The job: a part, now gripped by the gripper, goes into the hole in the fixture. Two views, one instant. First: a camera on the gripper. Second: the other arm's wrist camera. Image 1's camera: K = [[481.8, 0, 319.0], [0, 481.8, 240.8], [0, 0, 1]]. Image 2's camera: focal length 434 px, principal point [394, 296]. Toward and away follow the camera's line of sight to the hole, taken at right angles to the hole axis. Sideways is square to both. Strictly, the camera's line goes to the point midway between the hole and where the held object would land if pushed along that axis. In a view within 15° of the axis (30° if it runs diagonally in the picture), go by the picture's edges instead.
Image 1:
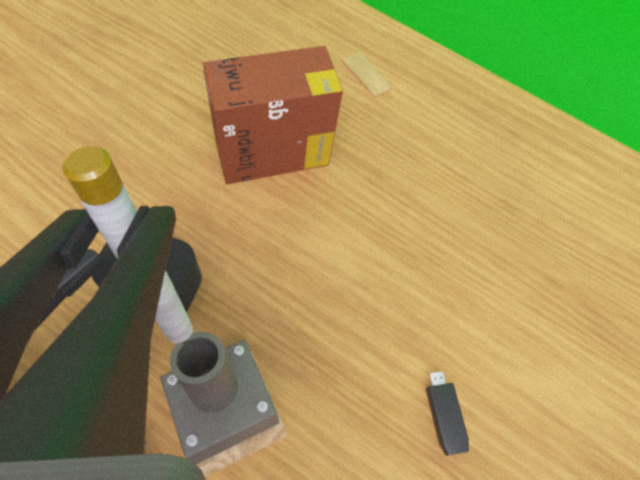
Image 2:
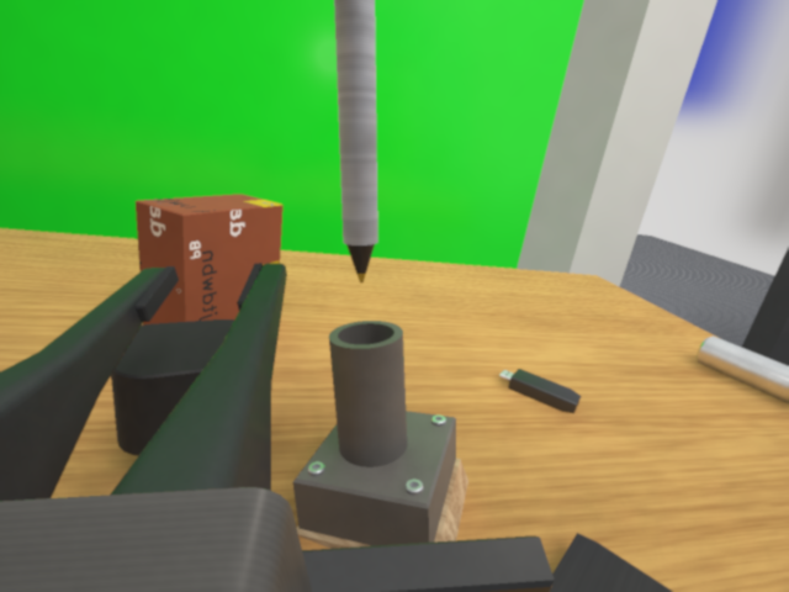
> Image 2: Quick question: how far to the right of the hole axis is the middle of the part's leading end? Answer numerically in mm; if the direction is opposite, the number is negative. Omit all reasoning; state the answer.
-0.3

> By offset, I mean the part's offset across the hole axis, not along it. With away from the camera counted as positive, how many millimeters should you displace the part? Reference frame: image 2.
1.4 mm

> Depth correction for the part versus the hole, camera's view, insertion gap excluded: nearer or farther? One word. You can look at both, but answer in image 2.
farther
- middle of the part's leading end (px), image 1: [185, 342]
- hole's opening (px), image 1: [197, 356]
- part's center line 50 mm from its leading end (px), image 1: [152, 282]
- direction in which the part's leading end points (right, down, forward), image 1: [-0.03, 0.55, 0.84]
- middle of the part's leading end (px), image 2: [361, 282]
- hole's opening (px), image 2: [366, 333]
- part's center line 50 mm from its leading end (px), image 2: [357, 100]
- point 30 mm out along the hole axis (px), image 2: [359, 238]
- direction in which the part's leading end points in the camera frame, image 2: [0.00, 0.95, 0.31]
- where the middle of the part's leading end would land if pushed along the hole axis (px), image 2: [365, 335]
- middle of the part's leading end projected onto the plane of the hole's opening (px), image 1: [194, 358]
